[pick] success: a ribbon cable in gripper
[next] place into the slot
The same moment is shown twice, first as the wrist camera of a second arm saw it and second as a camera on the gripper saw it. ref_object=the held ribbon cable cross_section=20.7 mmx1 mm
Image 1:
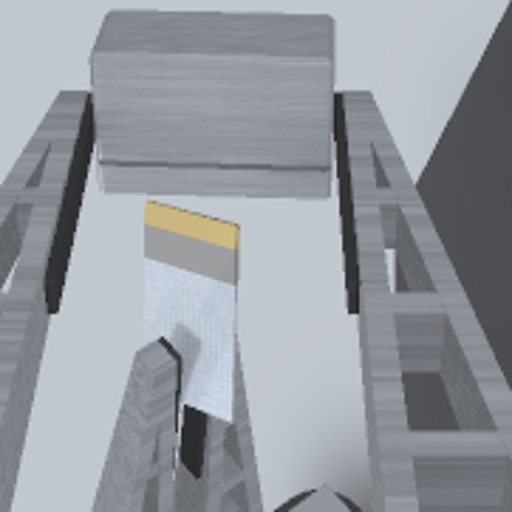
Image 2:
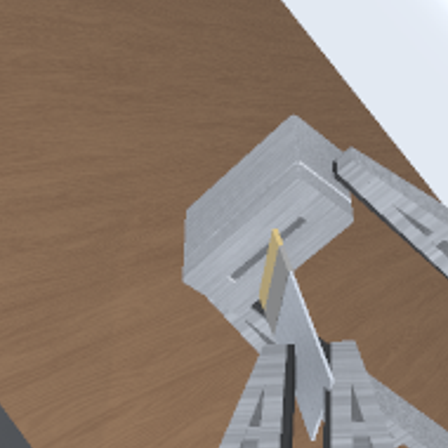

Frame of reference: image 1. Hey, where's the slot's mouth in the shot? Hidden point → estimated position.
(218, 167)
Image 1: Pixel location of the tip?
(191, 212)
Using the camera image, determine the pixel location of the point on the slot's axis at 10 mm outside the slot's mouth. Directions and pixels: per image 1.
(219, 219)
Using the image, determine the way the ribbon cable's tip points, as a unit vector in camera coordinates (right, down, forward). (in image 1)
[0.03, -0.99, -0.12]
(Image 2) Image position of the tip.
(267, 263)
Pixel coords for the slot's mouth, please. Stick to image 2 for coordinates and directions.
(267, 250)
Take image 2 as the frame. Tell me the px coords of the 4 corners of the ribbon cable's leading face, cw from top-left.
(272, 229), (277, 228), (263, 294), (258, 295)
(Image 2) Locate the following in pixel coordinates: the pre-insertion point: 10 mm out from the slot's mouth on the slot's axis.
(268, 282)
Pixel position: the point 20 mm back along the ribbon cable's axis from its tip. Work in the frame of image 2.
(299, 348)
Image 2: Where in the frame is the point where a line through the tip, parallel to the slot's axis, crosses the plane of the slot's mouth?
(265, 222)
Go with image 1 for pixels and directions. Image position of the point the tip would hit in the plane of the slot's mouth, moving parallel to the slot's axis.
(189, 148)
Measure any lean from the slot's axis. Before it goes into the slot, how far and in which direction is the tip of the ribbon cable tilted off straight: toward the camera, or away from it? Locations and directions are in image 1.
19° away from the camera
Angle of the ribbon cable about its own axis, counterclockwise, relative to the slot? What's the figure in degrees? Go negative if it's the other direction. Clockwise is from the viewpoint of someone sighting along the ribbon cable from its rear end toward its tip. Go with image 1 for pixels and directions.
37
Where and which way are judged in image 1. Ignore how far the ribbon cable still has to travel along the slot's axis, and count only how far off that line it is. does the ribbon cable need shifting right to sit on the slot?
yes
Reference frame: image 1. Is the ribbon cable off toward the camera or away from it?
away
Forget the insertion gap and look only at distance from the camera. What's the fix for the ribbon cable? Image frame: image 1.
Move it toward the camera.
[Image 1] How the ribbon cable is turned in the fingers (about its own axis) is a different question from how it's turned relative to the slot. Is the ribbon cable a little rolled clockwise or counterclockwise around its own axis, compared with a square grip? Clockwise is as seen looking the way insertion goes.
clockwise
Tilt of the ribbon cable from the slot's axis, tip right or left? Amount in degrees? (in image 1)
3° right
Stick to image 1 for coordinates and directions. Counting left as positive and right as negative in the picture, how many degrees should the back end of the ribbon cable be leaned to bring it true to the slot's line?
-3°
